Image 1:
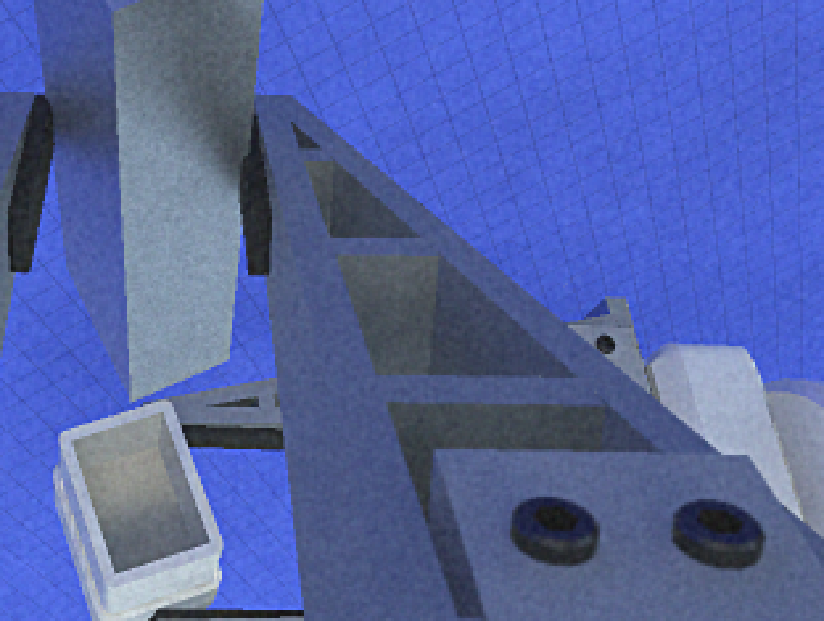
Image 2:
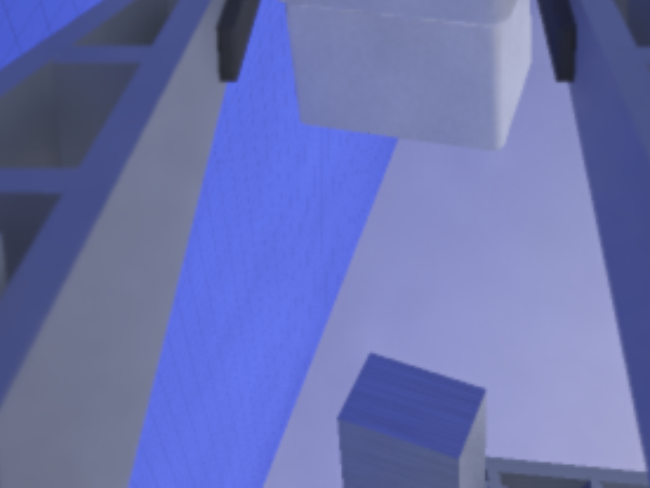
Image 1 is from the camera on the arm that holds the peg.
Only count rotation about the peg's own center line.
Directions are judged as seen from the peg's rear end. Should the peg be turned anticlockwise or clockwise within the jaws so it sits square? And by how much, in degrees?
clockwise, 26°
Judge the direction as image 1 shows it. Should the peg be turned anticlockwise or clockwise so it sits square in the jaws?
clockwise
